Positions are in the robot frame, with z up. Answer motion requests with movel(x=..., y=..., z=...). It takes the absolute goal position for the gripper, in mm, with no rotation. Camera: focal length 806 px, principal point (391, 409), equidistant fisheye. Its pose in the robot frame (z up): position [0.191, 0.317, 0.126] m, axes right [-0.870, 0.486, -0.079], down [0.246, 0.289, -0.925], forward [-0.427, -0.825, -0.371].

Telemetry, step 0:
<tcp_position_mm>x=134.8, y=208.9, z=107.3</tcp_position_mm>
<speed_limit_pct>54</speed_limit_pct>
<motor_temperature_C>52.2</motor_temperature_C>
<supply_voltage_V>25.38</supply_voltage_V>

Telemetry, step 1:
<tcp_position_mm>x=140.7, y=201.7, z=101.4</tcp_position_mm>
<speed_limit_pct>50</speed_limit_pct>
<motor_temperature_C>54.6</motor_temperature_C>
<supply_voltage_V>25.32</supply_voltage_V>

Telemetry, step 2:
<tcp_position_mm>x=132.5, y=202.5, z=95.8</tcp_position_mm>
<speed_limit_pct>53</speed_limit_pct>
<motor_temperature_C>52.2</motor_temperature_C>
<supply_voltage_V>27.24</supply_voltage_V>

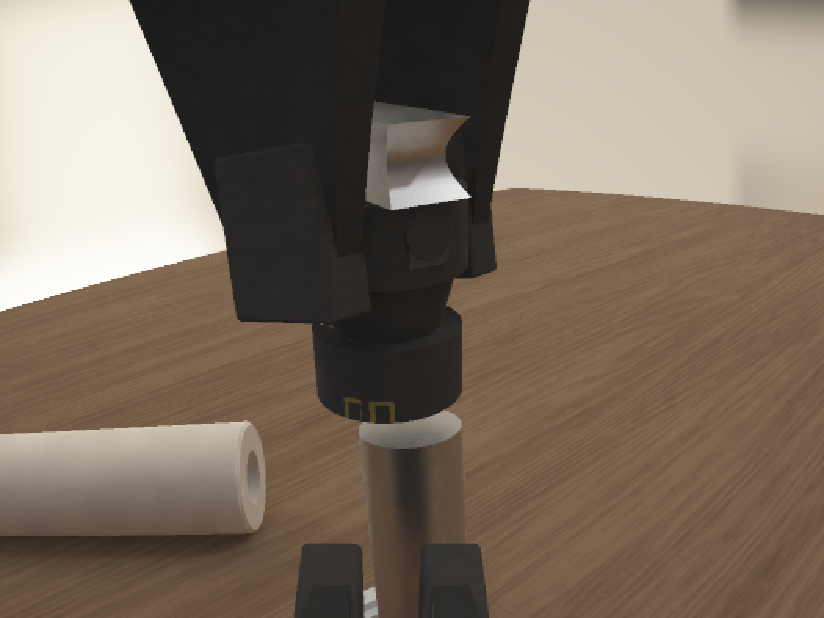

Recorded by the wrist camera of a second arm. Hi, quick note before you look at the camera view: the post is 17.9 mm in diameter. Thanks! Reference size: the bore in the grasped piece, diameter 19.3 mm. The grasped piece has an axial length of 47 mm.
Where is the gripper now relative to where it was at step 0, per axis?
x=-2.3, y=-6.4, z=-11.5

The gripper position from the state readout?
x=132.5, y=202.5, z=95.8
